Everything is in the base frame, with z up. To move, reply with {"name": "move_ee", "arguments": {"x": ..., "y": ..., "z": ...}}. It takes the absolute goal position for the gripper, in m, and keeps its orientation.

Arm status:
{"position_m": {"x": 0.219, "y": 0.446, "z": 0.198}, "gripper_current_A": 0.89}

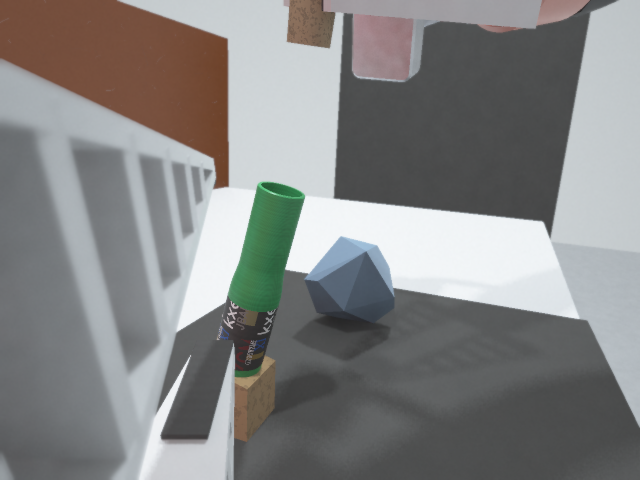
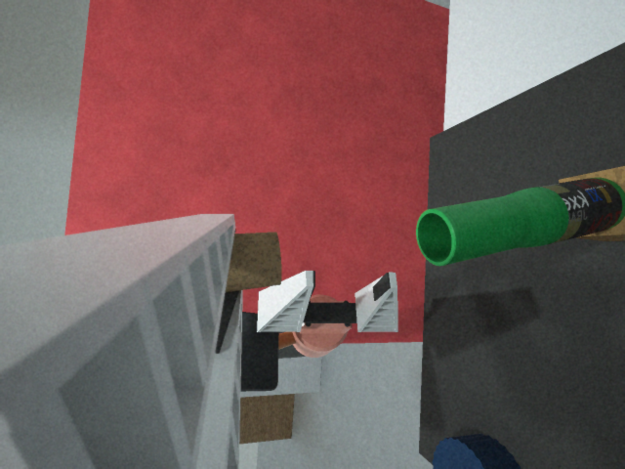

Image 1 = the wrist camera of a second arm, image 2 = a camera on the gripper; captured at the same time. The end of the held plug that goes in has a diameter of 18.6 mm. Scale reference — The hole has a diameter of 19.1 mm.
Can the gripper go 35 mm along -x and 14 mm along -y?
{"name": "move_ee", "arguments": {"x": 0.184, "y": 0.432, "z": 0.198}}
